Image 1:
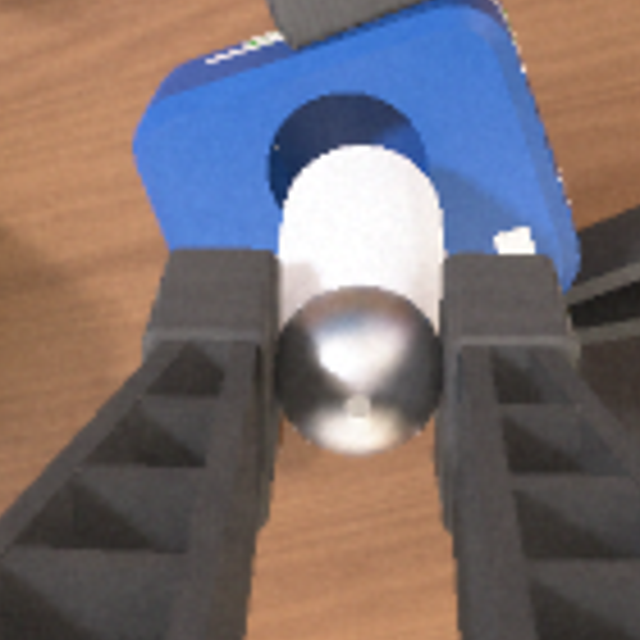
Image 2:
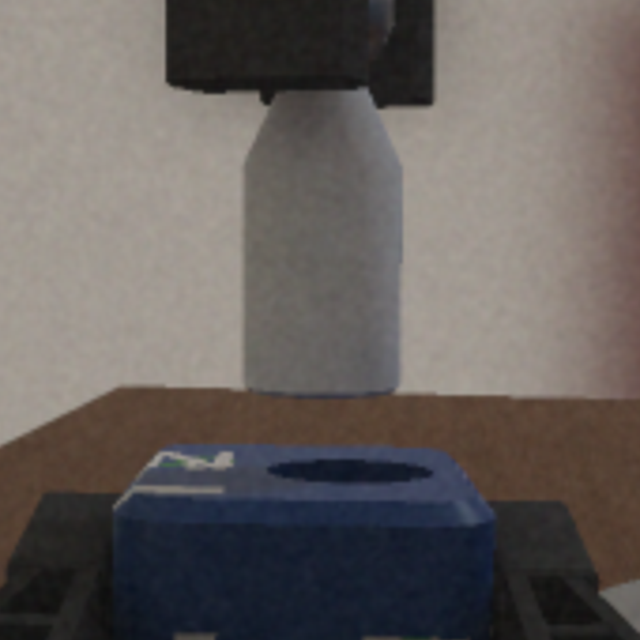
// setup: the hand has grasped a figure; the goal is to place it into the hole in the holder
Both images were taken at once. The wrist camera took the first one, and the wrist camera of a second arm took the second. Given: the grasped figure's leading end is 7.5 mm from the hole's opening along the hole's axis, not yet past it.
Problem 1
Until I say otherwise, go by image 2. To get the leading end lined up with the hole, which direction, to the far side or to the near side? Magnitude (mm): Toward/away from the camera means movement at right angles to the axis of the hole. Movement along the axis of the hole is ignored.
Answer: 1 mm to the far side

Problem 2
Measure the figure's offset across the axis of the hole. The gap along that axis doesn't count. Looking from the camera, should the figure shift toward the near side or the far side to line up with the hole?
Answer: Far side

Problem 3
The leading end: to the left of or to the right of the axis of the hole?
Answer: left

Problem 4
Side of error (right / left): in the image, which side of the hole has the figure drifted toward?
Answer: Left
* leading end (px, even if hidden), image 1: (362, 218)
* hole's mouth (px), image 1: (347, 169)
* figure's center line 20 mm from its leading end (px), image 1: (360, 298)
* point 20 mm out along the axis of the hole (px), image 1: (337, 239)
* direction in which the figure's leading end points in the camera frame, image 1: [0.05, -0.26, 0.96]
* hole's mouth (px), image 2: (350, 471)
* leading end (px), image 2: (321, 390)
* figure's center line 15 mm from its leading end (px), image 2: (322, 225)
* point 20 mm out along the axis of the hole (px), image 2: (354, 253)
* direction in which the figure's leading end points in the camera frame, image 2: [0.00, 1.00, 0.08]
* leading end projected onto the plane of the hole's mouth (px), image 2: (319, 471)
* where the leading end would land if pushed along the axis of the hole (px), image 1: (364, 193)

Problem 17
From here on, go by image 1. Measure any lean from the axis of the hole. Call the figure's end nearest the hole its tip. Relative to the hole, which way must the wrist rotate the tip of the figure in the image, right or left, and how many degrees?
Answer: Right, 2 degrees

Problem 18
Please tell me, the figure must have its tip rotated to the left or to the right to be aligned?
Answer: To the right.
